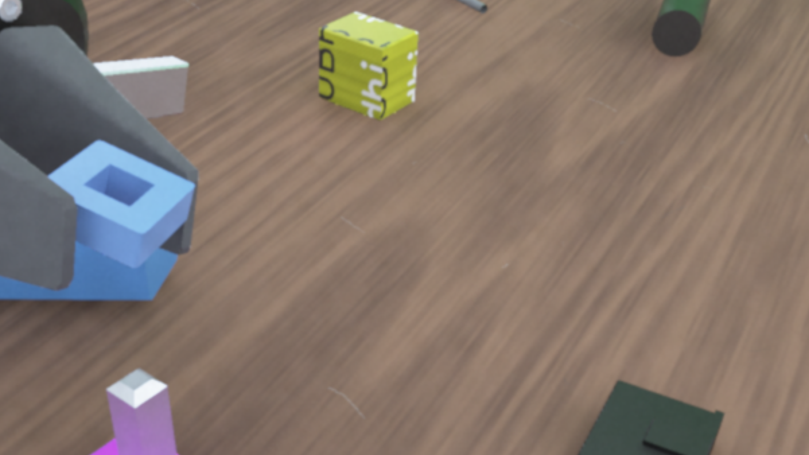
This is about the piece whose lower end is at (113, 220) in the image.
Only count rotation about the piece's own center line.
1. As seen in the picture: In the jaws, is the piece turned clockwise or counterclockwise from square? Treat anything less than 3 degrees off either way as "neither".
counterclockwise
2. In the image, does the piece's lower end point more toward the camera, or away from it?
away
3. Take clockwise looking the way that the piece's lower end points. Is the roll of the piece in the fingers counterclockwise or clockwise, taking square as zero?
counterclockwise
